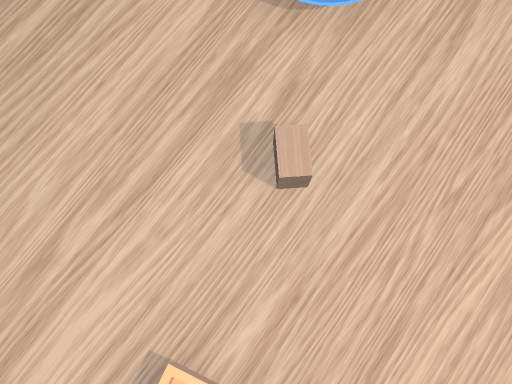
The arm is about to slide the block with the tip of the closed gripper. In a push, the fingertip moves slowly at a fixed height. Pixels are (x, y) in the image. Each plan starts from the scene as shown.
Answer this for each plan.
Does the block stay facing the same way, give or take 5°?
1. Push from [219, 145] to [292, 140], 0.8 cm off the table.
No.
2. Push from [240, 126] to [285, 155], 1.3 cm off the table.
No.
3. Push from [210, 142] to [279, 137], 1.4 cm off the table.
No.
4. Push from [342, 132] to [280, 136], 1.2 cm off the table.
No.
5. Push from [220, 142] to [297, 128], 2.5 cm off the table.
No.
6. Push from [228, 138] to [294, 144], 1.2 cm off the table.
No.
